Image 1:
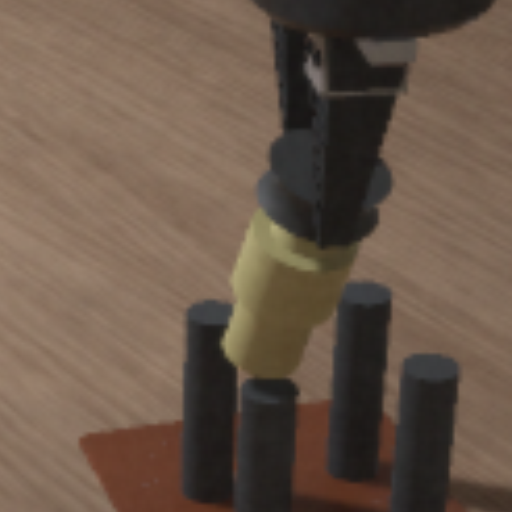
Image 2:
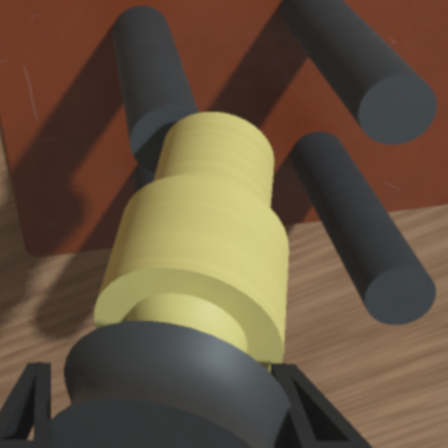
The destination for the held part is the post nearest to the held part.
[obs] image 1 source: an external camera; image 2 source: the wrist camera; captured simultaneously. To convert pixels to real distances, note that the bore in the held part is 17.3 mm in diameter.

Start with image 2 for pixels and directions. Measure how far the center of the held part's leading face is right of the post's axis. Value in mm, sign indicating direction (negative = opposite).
9.1
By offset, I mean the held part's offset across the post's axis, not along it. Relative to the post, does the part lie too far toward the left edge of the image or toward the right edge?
It lies too far toward the right edge.
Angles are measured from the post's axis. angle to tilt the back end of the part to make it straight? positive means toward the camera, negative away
+5°
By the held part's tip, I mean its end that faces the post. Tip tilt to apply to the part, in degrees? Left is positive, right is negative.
+19°
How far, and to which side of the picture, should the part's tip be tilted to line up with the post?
19° to the left
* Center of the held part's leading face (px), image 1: [261, 351]
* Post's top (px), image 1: [269, 388]
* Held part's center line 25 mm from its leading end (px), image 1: [285, 288]
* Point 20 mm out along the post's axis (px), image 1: [272, 326]
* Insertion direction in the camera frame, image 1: [0.04, 0.87, 0.49]
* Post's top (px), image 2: [168, 141]
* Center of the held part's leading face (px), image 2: [217, 155]
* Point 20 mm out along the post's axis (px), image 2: [181, 194]
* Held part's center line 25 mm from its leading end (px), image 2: [201, 244]
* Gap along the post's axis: 7.0 mm
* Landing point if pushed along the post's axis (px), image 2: [211, 138]
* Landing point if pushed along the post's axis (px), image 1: [260, 373]
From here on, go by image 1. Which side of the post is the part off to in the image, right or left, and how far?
Left, 2.8 mm
